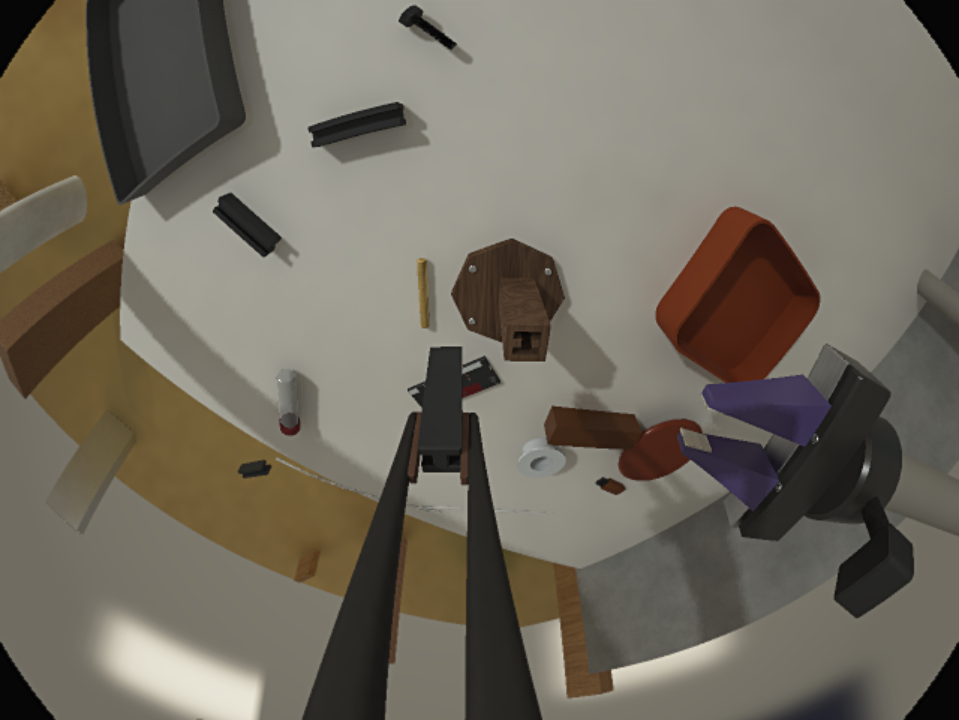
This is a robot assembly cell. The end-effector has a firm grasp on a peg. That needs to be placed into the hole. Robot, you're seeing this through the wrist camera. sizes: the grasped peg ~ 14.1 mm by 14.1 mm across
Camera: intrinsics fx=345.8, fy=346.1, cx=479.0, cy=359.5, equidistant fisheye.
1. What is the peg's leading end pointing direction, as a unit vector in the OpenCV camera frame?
[-0.04, -0.59, 0.81]
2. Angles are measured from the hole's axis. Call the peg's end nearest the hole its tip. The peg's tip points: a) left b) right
a
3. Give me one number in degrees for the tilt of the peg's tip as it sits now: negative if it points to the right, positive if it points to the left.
+1.9°
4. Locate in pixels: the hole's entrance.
(527, 343)
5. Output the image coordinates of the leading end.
(446, 358)
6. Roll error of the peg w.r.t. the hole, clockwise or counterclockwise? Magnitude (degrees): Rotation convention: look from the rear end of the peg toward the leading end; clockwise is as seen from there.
Counterclockwise, 0.7 degrees
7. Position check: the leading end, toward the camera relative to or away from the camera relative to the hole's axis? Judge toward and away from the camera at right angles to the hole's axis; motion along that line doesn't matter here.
Toward
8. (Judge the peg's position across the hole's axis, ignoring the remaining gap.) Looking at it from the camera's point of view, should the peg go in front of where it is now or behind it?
behind
